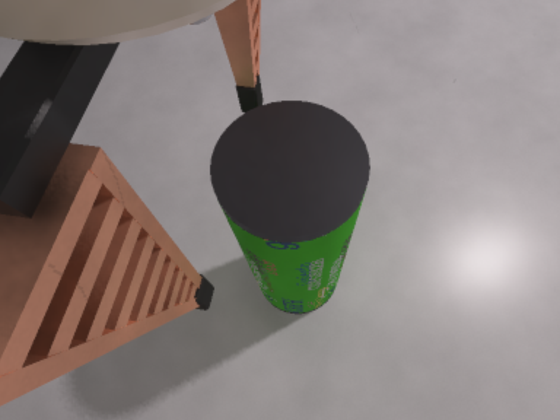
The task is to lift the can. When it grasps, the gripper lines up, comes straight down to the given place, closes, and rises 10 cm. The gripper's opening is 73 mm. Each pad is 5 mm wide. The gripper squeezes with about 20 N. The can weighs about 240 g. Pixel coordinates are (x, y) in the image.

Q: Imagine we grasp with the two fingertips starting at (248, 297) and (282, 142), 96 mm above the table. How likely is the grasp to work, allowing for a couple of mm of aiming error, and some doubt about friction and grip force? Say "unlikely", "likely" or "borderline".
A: borderline
